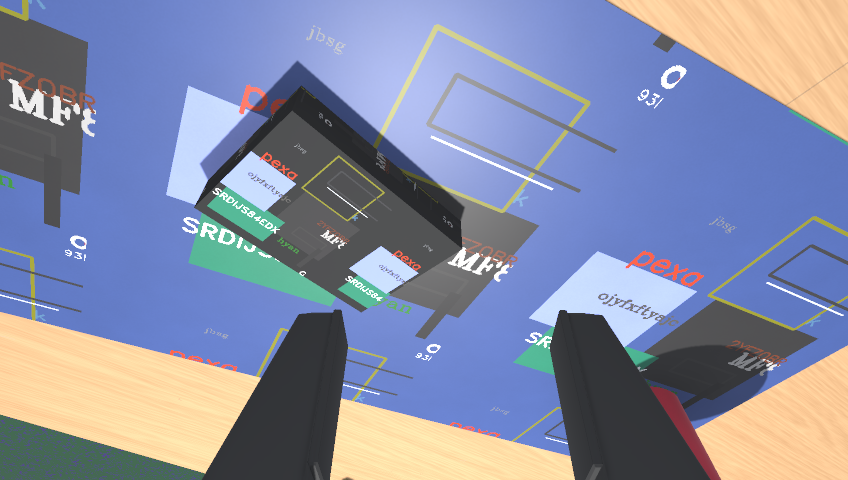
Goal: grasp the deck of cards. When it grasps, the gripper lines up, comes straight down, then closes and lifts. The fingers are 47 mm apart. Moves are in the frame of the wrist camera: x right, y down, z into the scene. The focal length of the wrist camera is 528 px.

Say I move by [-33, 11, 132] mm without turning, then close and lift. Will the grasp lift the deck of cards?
No
